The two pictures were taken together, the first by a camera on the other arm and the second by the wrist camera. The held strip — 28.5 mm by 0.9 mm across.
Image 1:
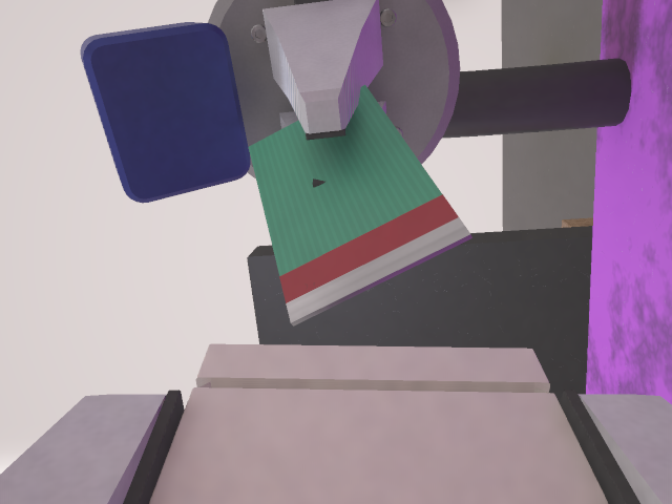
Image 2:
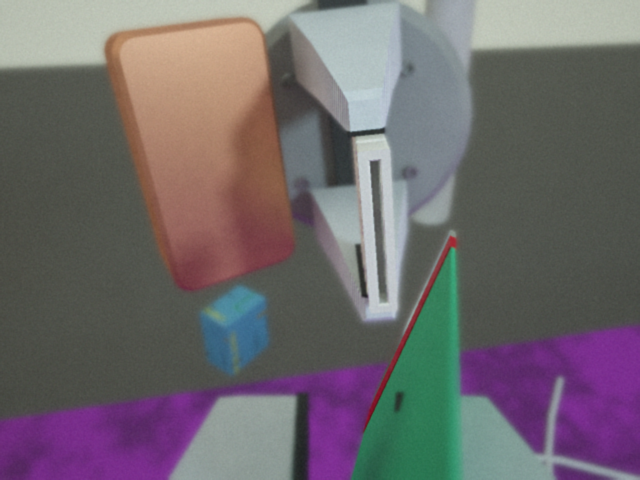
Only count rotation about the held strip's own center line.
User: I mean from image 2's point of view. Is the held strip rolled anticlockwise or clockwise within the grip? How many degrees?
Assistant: clockwise, 20°
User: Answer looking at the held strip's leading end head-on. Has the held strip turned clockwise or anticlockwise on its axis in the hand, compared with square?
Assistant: anticlockwise
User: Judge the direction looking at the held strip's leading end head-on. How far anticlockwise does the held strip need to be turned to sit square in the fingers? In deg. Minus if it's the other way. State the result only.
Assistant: -20
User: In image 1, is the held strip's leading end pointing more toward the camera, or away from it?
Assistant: toward
